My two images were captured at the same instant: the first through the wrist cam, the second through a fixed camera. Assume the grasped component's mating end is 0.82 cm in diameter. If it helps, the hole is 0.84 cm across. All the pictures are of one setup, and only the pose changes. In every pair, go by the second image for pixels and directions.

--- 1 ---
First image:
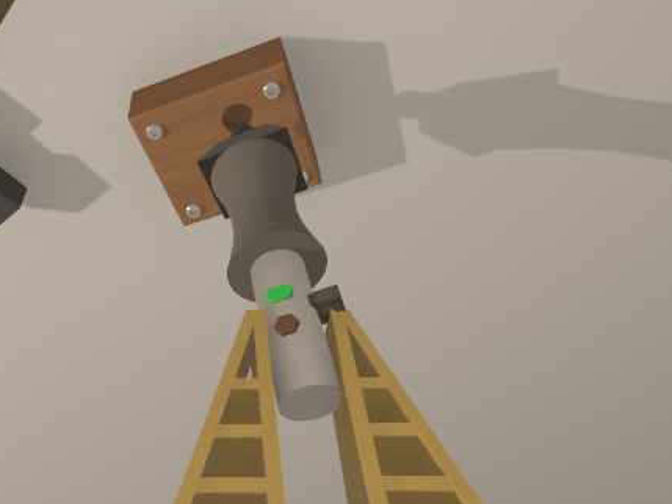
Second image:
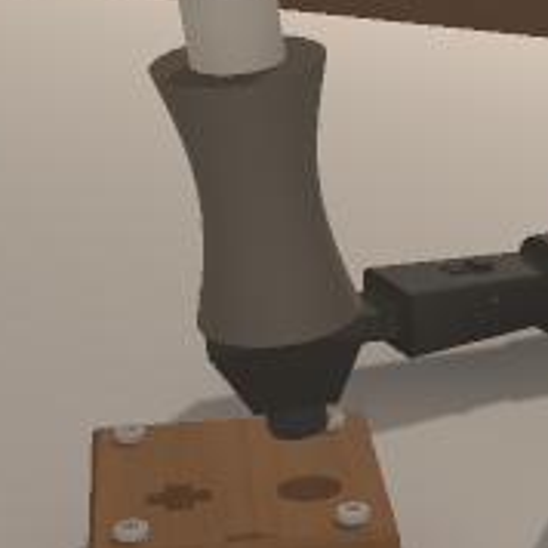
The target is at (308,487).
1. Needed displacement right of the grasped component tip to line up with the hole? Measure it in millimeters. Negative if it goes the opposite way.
0.8
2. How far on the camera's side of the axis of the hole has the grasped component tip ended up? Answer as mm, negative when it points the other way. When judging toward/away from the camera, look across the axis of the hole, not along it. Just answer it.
1.1
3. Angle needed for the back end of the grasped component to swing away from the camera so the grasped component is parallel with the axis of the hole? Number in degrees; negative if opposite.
4
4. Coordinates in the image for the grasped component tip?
(298,426)
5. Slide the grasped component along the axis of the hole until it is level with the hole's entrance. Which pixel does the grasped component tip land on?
(303,491)

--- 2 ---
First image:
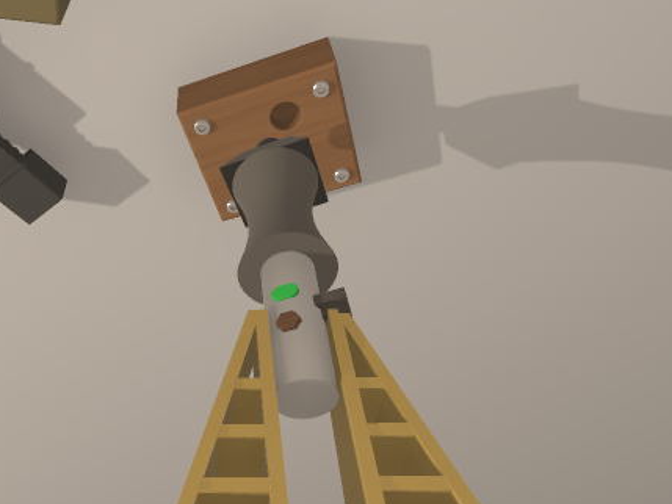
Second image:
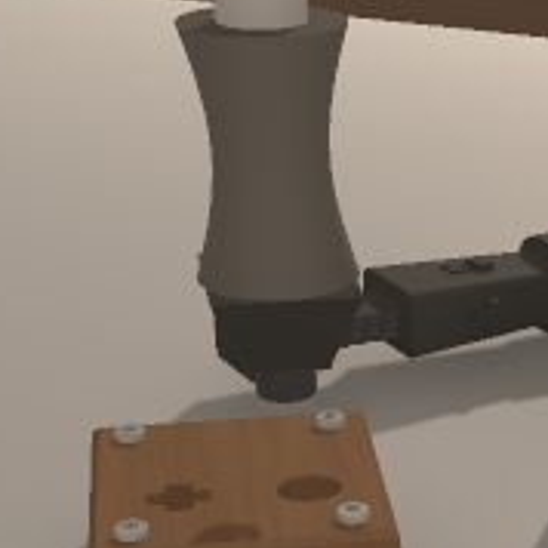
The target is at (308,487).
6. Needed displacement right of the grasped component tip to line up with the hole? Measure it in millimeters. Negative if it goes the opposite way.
2.0
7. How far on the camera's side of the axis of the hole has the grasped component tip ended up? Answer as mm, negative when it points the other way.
-5.7
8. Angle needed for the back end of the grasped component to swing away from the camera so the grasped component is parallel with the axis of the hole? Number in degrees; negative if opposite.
0
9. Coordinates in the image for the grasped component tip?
(286,392)
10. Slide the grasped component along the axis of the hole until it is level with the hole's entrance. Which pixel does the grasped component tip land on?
(292,472)

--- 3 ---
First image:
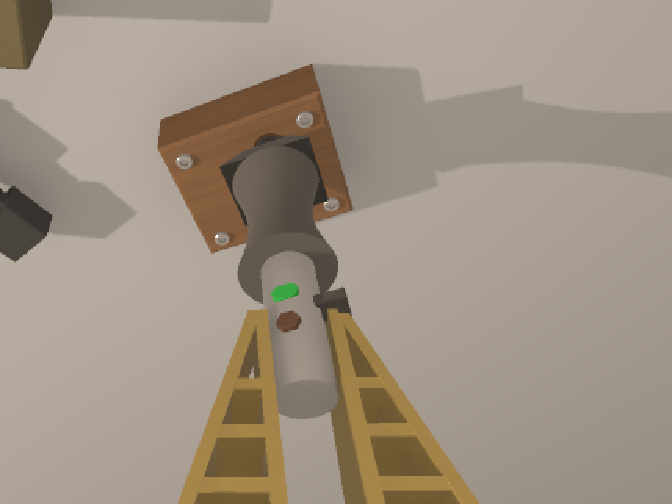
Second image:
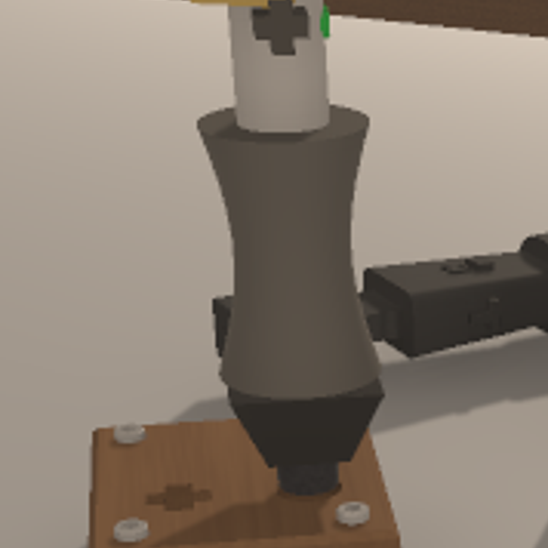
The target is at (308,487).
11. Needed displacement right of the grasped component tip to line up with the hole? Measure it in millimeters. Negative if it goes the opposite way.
-0.1
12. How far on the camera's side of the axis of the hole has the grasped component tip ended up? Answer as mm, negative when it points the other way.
0.0
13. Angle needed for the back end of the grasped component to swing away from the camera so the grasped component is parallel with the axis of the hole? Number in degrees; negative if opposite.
0
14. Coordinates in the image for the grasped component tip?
(308,484)
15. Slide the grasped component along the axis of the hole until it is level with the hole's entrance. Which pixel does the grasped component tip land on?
(309,487)

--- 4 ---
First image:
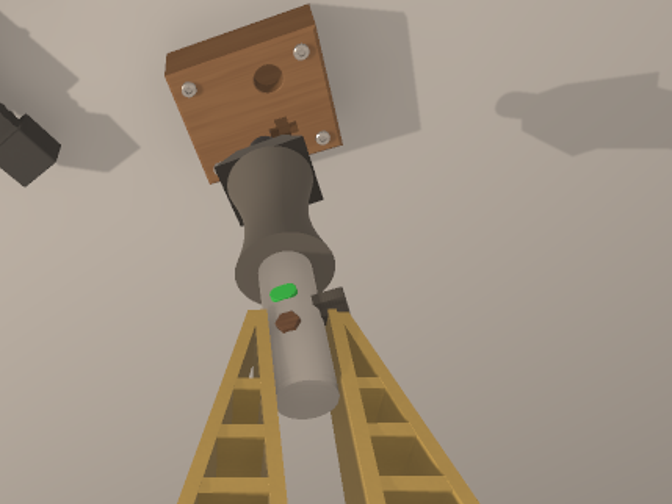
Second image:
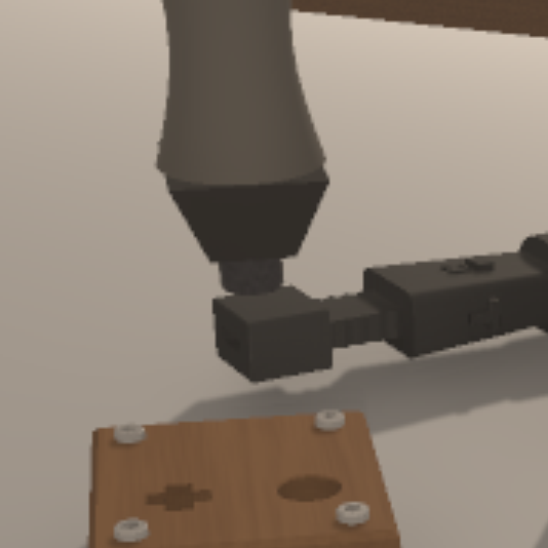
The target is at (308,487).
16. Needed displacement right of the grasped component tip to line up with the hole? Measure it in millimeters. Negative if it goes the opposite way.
5.3
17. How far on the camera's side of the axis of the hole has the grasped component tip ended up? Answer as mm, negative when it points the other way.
-4.5
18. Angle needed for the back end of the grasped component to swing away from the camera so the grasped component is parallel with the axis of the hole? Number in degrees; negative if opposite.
1
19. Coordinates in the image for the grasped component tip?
(252,285)
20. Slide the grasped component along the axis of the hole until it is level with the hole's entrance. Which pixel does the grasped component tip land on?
(268,477)
